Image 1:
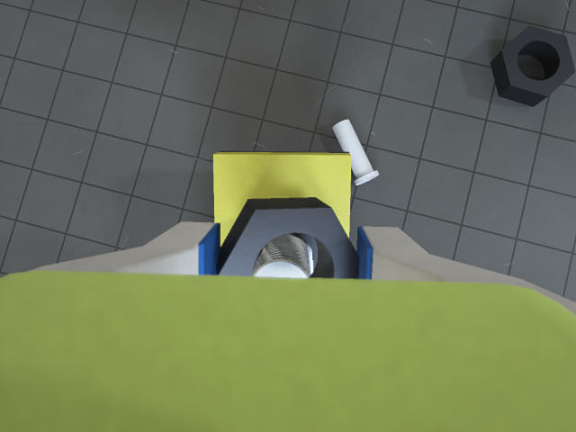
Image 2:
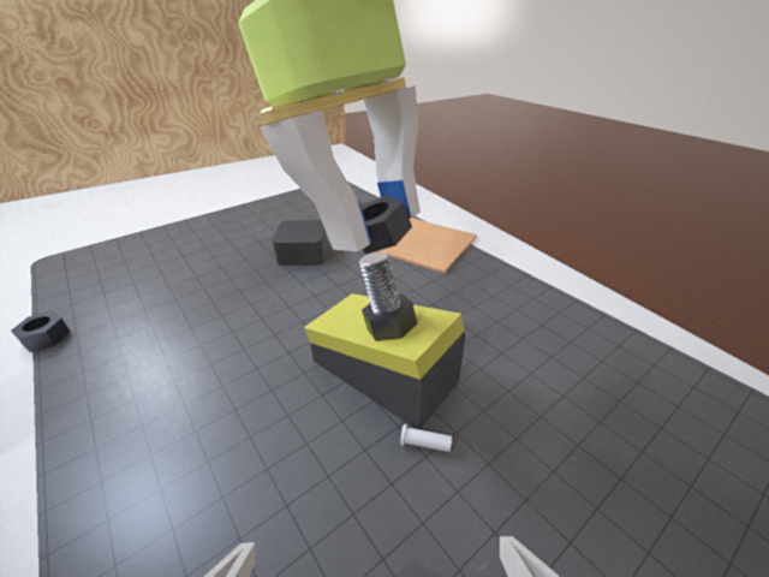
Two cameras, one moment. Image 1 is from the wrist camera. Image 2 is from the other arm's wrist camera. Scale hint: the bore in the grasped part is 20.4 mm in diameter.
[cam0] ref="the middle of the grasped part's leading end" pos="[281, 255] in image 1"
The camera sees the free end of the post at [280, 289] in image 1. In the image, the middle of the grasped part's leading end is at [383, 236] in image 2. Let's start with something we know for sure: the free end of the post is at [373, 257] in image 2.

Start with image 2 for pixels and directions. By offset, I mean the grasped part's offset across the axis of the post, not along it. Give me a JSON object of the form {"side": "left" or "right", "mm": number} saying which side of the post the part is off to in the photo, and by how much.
{"side": "right", "mm": 9.7}
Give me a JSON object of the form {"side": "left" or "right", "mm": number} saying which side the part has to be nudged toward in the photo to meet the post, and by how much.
{"side": "left", "mm": 9.7}
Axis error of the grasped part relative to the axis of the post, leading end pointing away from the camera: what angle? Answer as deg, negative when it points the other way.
9
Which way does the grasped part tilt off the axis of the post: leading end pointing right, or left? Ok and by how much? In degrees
right, 10°
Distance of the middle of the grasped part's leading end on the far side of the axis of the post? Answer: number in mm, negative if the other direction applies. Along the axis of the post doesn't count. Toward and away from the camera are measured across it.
-11.8
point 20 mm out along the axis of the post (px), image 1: [275, 313]
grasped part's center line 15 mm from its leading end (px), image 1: [292, 271]
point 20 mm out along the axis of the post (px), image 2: [365, 228]
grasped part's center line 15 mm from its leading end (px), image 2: [373, 214]
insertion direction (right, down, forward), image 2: [0.23, 0.88, 0.42]
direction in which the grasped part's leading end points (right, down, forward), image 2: [0.37, 0.75, 0.55]
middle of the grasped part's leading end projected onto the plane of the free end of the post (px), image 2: [389, 260]
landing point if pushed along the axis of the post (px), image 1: [284, 241]
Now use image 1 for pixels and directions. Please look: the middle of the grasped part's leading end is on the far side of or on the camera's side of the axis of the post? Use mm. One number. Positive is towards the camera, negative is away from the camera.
15.2
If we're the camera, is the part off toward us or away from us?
toward us
